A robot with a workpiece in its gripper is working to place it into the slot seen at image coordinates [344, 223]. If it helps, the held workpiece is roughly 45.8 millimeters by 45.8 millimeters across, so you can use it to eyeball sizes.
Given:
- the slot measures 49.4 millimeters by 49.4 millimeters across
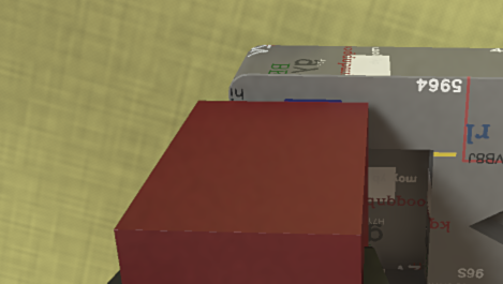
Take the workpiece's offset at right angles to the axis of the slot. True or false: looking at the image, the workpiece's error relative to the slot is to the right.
False
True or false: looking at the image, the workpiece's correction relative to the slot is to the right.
True
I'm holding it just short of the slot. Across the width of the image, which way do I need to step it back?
To the right.
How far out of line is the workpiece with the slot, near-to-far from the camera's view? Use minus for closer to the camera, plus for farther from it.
-14 mm
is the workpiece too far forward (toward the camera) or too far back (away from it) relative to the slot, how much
too far forward, 14 mm
